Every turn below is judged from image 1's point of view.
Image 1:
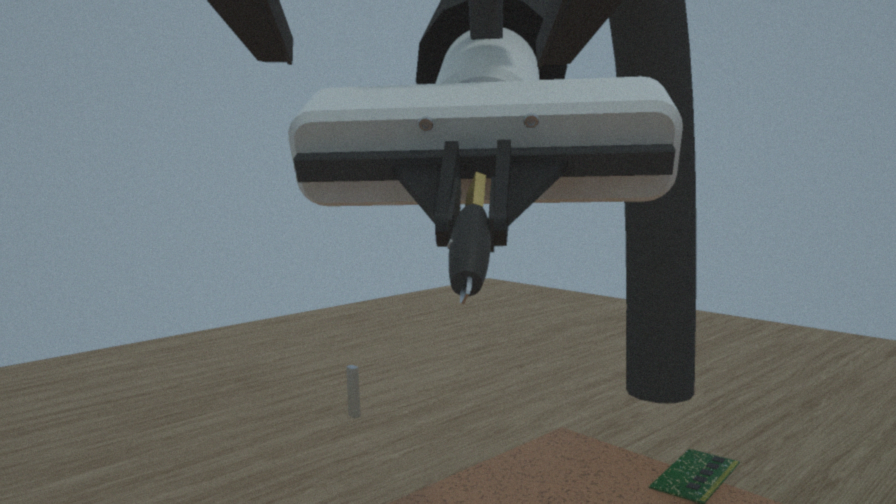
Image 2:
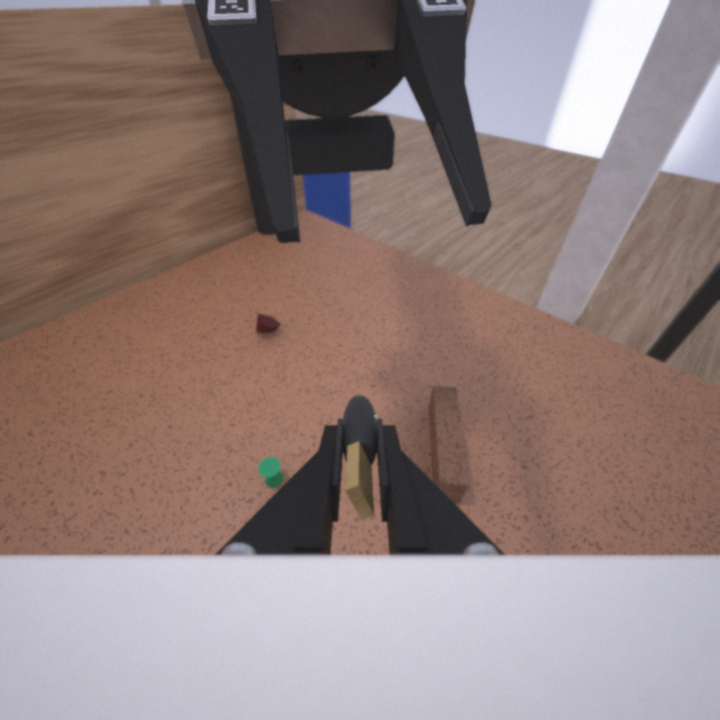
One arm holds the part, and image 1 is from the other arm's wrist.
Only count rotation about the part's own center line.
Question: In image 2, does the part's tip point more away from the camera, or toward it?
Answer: Away

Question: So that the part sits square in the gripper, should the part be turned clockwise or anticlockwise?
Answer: Anticlockwise
